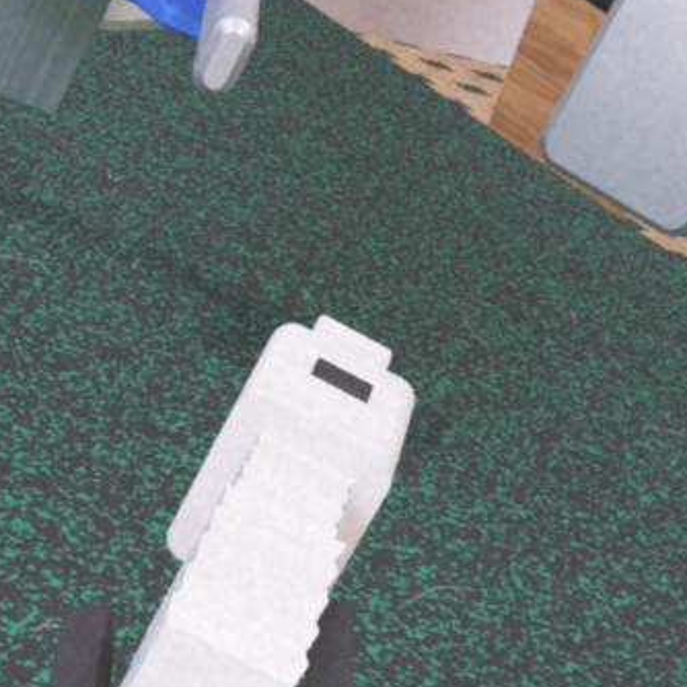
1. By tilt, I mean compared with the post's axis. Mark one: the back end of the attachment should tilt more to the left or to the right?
right
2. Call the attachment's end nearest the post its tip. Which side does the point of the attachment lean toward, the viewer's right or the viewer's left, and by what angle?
The viewer's right, 9°
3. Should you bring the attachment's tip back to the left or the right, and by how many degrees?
The left, 9°
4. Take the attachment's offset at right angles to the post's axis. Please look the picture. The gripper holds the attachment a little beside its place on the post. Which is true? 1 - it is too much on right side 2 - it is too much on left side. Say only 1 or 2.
1
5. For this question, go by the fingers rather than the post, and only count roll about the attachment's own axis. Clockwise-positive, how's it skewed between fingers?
+27°
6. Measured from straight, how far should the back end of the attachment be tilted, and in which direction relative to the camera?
5°, away from the camera
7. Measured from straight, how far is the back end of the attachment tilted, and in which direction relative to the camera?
5°, toward the camera
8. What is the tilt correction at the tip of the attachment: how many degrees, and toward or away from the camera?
5° toward the camera
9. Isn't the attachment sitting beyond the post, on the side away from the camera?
Yes
